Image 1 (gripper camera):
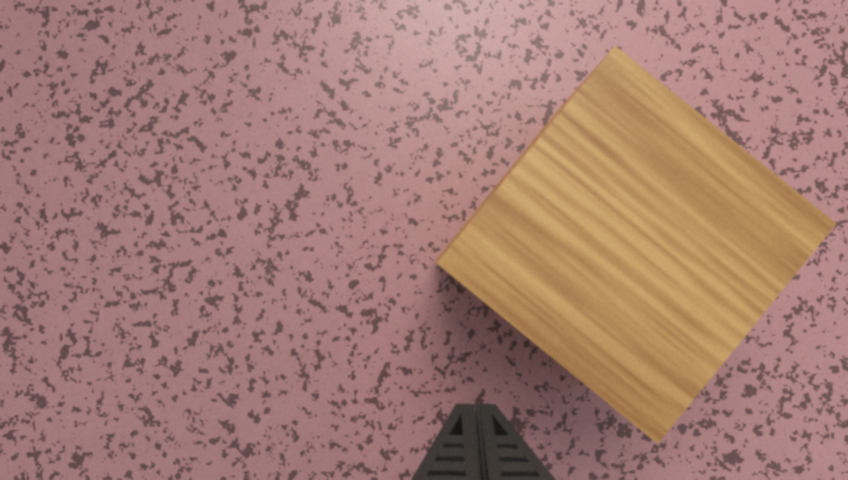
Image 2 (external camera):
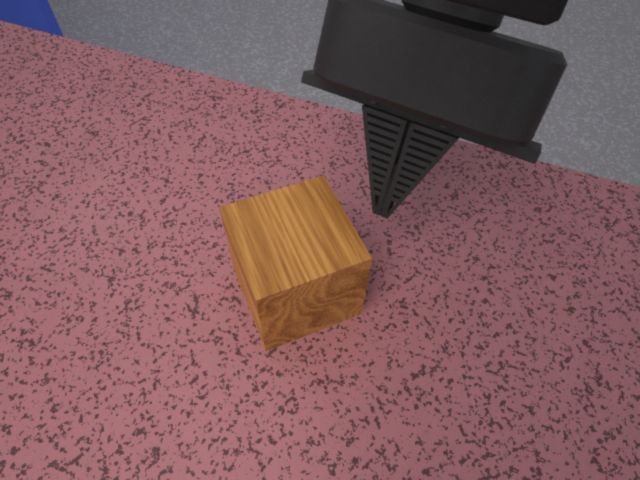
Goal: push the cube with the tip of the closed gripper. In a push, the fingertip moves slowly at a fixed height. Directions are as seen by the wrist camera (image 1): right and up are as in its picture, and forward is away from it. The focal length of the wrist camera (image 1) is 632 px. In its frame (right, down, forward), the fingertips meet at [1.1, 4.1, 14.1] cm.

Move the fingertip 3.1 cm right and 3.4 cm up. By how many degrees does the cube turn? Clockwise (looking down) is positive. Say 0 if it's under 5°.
0

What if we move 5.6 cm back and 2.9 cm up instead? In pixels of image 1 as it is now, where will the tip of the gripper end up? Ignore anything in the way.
[507, 327]
